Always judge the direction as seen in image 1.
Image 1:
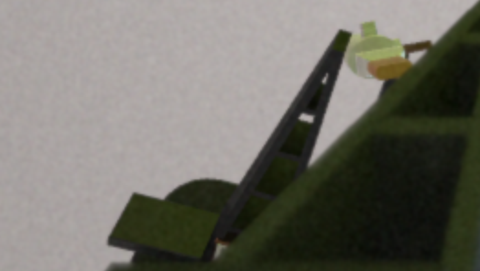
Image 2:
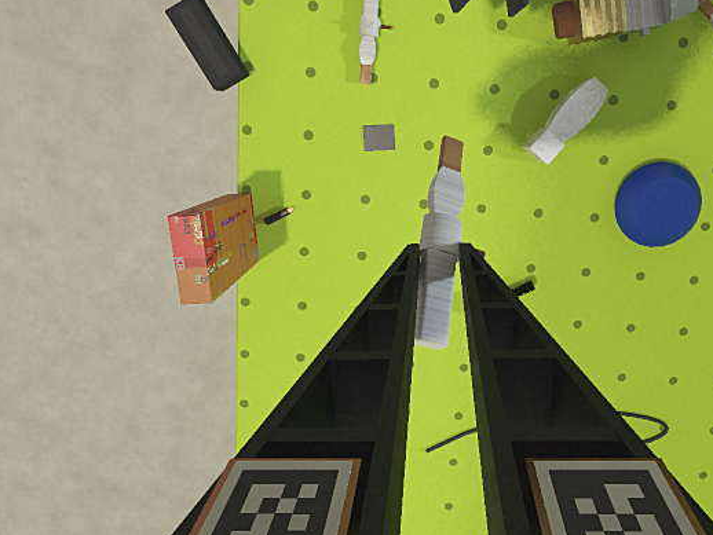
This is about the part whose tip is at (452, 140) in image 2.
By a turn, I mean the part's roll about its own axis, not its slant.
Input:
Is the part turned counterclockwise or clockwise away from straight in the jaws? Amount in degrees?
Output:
26 degrees counterclockwise
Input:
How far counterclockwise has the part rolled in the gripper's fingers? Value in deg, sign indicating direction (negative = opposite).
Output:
+26
